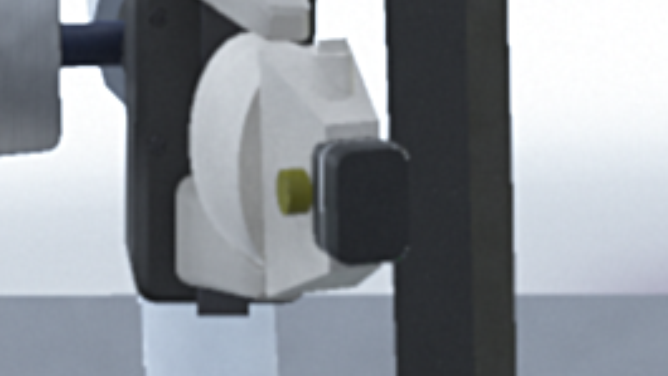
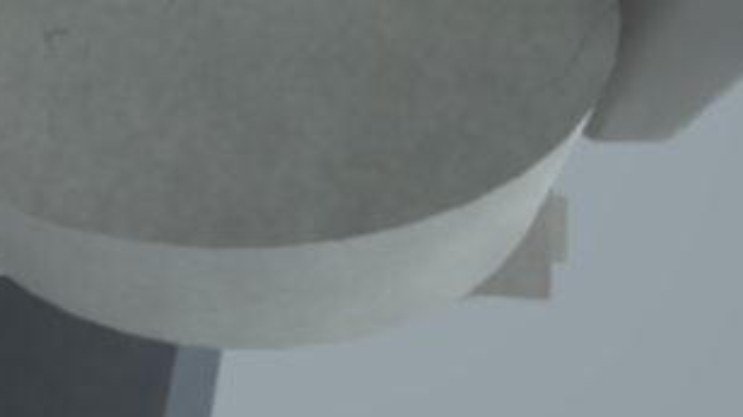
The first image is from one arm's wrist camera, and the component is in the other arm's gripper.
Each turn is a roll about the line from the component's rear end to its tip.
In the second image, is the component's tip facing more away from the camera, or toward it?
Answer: away

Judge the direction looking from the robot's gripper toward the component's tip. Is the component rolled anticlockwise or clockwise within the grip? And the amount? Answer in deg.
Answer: clockwise, 3°
